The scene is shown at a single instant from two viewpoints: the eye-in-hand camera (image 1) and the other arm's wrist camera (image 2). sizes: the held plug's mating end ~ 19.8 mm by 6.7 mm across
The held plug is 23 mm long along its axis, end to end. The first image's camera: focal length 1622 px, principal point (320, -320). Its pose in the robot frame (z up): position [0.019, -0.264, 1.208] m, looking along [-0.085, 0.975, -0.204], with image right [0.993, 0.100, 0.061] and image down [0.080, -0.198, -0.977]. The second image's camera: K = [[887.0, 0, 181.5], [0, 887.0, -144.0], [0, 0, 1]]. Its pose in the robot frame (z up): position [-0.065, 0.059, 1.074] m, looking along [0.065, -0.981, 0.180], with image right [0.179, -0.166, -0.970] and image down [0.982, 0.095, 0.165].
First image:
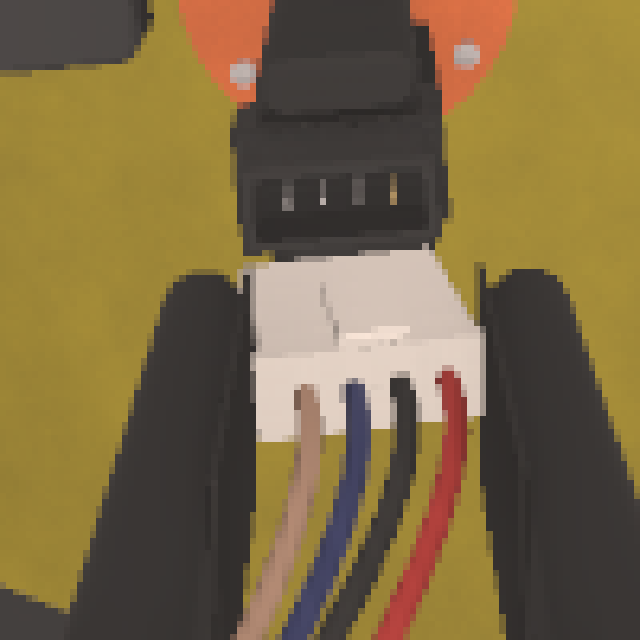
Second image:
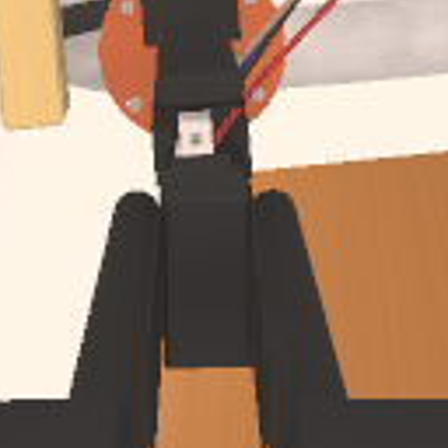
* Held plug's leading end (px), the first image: (337, 288)
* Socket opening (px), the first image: (339, 205)
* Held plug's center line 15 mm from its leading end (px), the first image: (362, 349)
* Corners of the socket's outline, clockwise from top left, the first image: (250, 181), (424, 167), (429, 229), (255, 243)
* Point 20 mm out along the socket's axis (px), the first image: (338, 269)
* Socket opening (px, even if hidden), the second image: (201, 219)
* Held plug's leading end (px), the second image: (197, 170)
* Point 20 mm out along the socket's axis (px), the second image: (198, 178)
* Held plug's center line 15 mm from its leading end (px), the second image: (196, 157)
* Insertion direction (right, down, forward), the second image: [0.01, 0.00, -1.00]
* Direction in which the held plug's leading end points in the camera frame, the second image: [0.00, -0.16, -0.99]
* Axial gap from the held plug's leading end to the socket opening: 24.9 mm
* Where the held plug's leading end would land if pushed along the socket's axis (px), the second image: (202, 219)
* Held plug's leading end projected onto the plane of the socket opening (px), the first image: (340, 206)

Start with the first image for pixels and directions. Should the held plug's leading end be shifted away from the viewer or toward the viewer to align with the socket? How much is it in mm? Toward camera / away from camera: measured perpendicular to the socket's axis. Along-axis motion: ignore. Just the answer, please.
0.1 mm toward

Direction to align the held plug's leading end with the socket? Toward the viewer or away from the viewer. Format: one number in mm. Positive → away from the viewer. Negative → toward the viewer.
-0.1
